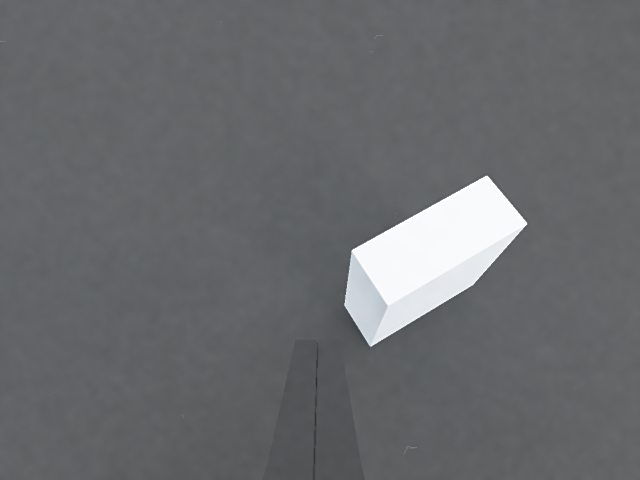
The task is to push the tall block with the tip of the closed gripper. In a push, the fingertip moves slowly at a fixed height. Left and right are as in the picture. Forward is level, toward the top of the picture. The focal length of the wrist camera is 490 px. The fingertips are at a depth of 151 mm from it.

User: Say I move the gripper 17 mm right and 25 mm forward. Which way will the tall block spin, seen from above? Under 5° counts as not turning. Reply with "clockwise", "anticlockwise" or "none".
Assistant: clockwise

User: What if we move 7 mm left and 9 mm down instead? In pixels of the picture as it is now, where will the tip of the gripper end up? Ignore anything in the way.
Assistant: (298, 358)

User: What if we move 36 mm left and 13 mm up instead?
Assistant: (191, 345)

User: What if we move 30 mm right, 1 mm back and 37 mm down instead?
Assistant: (399, 373)
